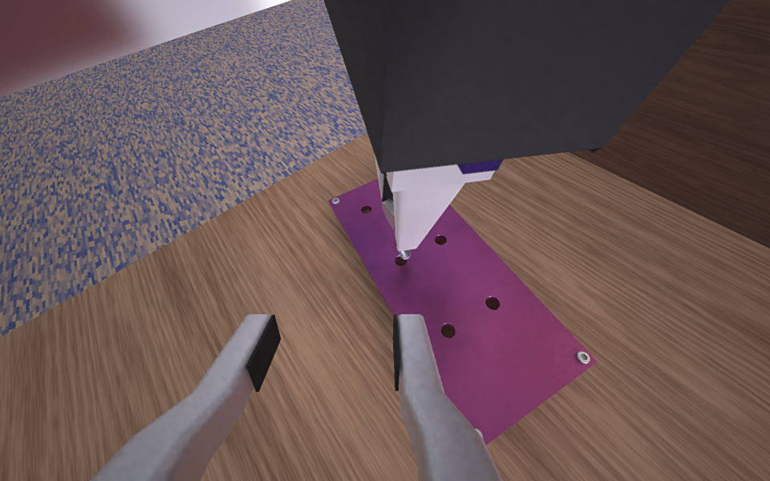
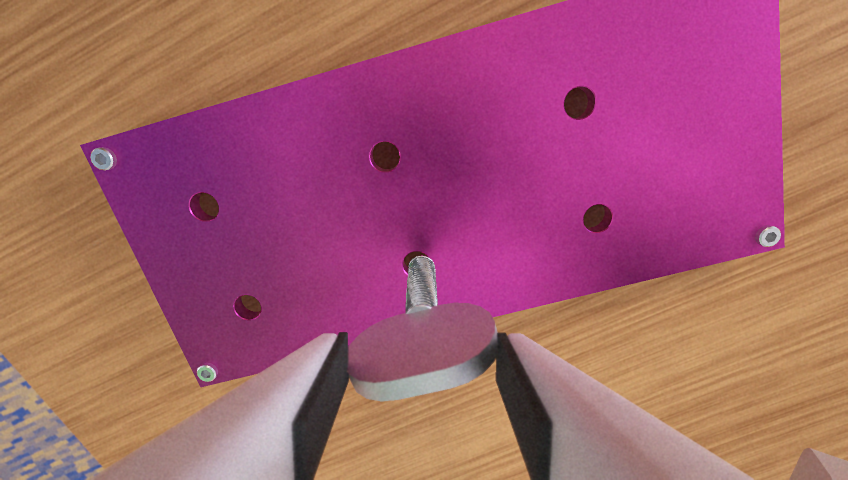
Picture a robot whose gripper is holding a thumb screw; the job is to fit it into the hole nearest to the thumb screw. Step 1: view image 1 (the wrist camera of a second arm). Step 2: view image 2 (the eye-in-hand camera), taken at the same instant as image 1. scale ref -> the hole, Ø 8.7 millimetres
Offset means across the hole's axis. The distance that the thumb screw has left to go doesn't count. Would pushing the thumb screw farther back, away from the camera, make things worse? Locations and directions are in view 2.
No

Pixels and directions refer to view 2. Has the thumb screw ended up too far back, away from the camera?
No

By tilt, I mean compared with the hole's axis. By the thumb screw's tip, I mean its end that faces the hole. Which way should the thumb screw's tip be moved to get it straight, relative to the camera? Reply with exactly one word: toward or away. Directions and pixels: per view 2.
away

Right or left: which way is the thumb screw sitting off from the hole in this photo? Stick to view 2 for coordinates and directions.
right
